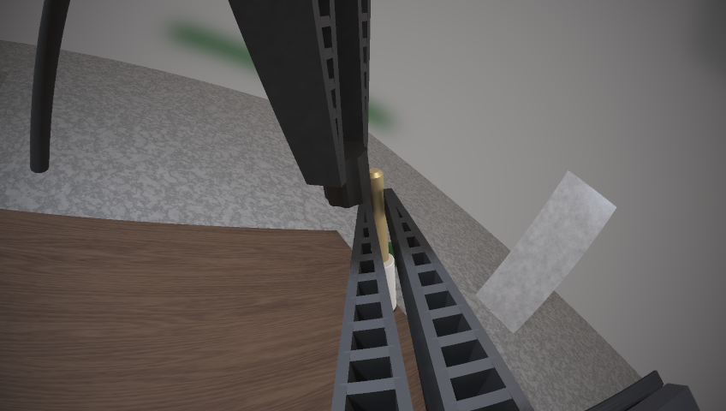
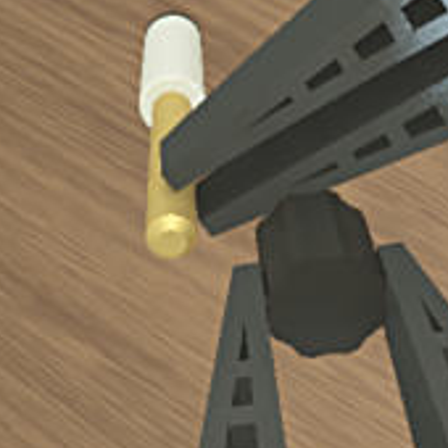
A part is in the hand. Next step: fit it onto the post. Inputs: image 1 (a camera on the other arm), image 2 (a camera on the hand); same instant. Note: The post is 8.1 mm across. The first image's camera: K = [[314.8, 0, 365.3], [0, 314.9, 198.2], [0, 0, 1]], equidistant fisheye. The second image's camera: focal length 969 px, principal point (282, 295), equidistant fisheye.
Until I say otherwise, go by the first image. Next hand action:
Shift the part 11 mm to the right and 19 mm further from the camera. Then slide it straight on.
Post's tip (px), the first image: (373, 170)
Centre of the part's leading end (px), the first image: (348, 195)
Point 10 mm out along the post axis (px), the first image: (371, 149)
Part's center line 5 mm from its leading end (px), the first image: (346, 184)
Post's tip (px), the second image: (171, 243)
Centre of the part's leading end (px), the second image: (311, 238)
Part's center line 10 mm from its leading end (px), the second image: (319, 273)
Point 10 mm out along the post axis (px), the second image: (171, 278)
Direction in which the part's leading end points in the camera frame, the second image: [-0.10, -0.57, 0.82]
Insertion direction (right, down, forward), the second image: [-0.10, -0.56, 0.82]
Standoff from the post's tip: 0 mm
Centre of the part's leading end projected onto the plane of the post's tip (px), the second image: (310, 237)
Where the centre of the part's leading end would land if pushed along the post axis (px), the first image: (348, 196)
